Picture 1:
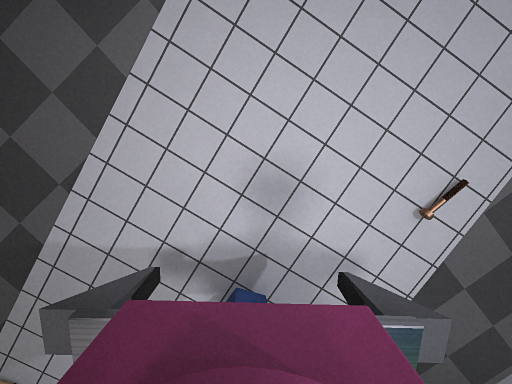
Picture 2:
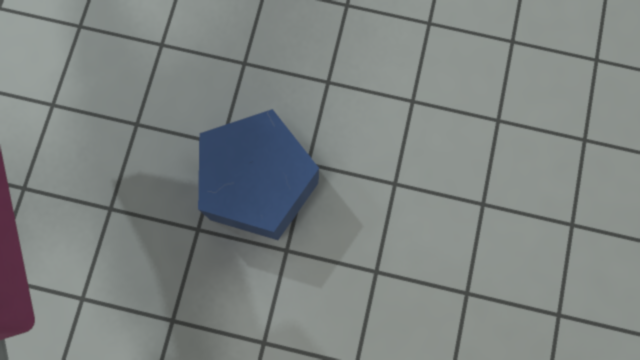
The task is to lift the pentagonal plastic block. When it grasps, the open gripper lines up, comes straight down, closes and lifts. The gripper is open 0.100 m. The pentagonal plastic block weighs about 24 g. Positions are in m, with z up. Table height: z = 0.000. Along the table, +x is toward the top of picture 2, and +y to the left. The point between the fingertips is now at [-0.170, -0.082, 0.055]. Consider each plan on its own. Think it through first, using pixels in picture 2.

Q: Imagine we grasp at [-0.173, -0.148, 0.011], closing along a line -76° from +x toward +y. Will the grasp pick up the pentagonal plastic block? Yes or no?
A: Open fingertips: [125, 263] and [412, 195]
Their height above the table: 0.011 m
Way in: clear.
The fingers overlap it by 0.013 m from their tips.
They meet a corner or a slope.
That's too steep for friction to hold.
Answer: No

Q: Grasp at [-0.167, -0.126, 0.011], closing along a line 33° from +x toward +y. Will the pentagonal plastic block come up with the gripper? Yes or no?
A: Open fingertips: [134, 95] and [284, 337]
Their height above the table: 0.011 m
Way in: clear.
The fingers overlap it by 0.013 m from their tips.
They meet a corner or a slope.
That's too steep for friction to hold.
Answer: No

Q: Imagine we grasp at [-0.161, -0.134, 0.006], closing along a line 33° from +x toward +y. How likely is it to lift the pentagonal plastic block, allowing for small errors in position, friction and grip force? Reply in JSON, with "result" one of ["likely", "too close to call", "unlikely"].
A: Open fingertips: [162, 84] and [309, 319]
Their height above the table: 0.006 m
Way in: clear.
The fingers overlap it by 0.018 m from their tips.
Width at the pads: 0.040 m
Once gripped, the pads press on it about 20° from head-on.
Weight: about 24 g
Center of mass: [256, 177], 0.010 m horizontally from the middle of where it's gripped
The pads can hold that.
Answer: {"result": "likely"}

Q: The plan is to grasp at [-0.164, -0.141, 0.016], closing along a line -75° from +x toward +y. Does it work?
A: Open fingertips: [104, 238] and [394, 163]
Their height above the table: 0.016 m
Way in: clear.
The fingers overlap it by 0.008 m from their tips.
Width at the pads: 0.040 m
Once gripped, the pads press on it head-on.
Weight: about 24 g
Center of mass: [256, 177], 0.008 m horizontally from the middle of where it's gripped
The pads can hold that.
Answer: Yes

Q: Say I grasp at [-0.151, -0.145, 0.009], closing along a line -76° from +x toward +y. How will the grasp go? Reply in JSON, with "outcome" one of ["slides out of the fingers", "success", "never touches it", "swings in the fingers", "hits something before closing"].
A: Open fingertips: [122, 200] and [401, 135]
Their height above the table: 0.009 m
Way in: clear.
The fingers overlap it by 0.014 m from their tips.
Width at the pads: 0.037 m
Once gripped, the pads press on it about 20° from head-on.
Weight: about 24 g
Center of mass: [256, 177], 0.003 m horizontally from the middle of where it's gripped
The pads can hold that.
Answer: {"outcome": "success"}

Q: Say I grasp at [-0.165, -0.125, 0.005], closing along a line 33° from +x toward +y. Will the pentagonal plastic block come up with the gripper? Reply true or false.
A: Open fingertips: [138, 97] and [284, 332]
Their height above the table: 0.005 m
Way in: clear.
The fingers overlap it by 0.019 m from their tips.
They meet a corner or a slope.
That's too steep for friction to hold.
Answer: false
